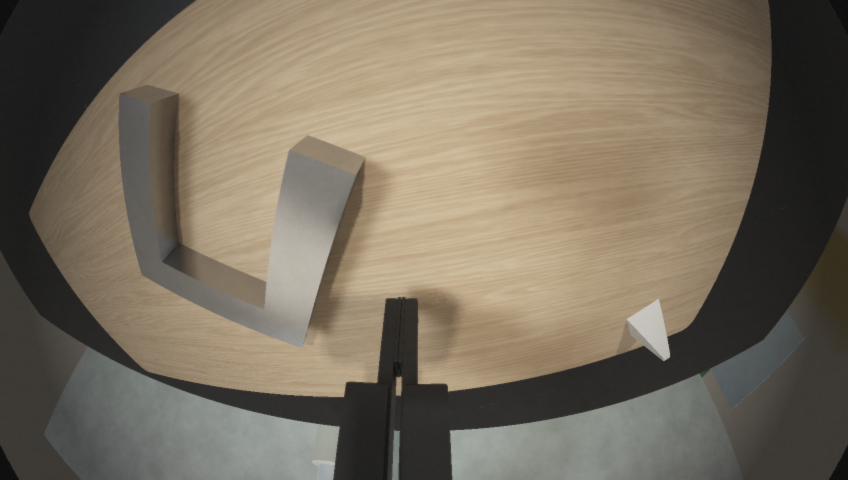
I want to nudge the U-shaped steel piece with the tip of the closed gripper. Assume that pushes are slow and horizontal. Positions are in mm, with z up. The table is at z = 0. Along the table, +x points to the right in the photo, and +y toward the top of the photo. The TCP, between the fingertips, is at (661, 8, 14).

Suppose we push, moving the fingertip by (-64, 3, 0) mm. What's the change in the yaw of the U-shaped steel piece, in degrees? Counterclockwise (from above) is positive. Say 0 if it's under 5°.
-8

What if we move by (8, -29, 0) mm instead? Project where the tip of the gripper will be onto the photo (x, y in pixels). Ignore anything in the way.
(419, 341)

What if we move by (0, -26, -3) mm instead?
(405, 333)
